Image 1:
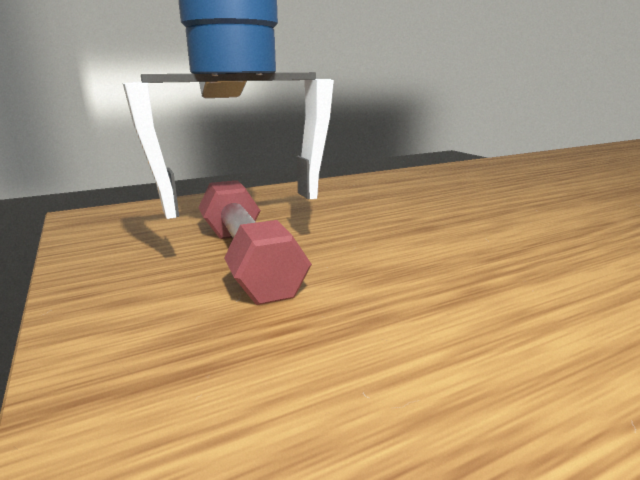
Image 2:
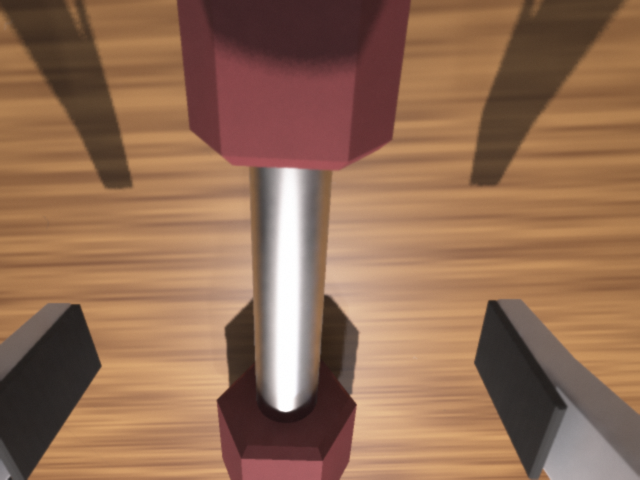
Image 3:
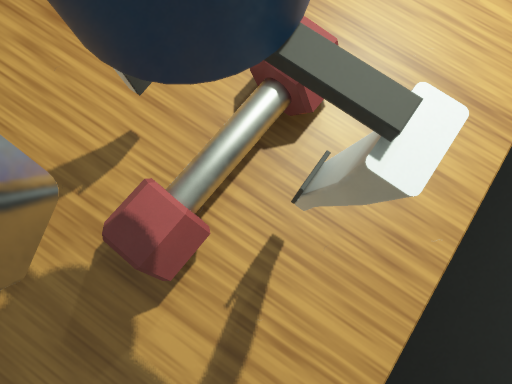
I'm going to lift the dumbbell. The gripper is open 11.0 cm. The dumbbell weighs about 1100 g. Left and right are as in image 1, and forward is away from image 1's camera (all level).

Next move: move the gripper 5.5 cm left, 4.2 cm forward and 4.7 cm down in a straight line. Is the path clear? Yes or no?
No
